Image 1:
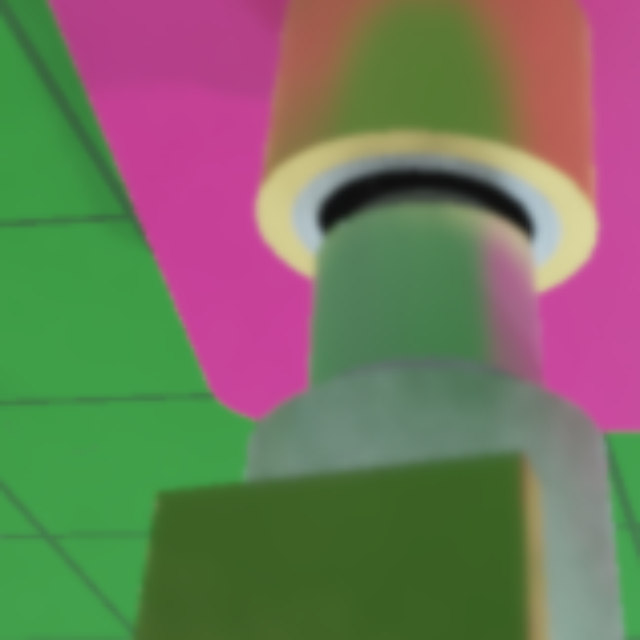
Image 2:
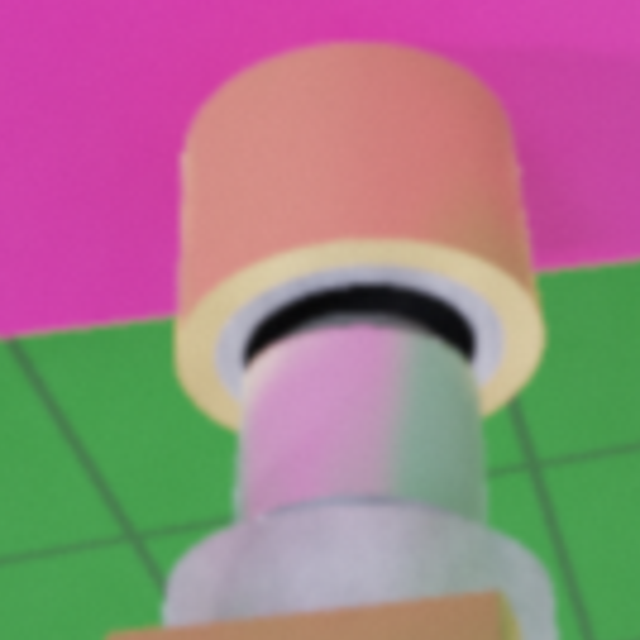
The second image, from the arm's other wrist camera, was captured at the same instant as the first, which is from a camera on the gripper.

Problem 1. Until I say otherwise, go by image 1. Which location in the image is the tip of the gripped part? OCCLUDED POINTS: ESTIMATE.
x=424, y=233
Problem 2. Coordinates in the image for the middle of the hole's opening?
x=425, y=226
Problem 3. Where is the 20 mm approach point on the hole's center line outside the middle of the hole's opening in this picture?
x=407, y=561
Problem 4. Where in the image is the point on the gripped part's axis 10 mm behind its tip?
x=425, y=386
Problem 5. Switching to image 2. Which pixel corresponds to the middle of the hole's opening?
x=360, y=352
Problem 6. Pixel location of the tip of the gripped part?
x=361, y=359
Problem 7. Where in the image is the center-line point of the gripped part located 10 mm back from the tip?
x=360, y=524
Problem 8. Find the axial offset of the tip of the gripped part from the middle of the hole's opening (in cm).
0.05
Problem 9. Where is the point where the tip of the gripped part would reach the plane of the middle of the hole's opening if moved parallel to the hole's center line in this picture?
x=361, y=352
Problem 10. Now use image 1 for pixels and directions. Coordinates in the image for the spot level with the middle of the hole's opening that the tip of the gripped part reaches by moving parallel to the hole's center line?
x=424, y=226
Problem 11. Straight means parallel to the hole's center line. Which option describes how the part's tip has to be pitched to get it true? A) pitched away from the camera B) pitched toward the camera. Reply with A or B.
B
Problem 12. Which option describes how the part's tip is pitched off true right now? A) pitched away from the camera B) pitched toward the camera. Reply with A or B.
A
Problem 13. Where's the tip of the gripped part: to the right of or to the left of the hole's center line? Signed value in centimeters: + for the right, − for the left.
-0.01
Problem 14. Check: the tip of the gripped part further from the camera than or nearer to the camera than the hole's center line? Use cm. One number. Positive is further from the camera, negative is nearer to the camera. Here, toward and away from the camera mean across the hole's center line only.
0.00
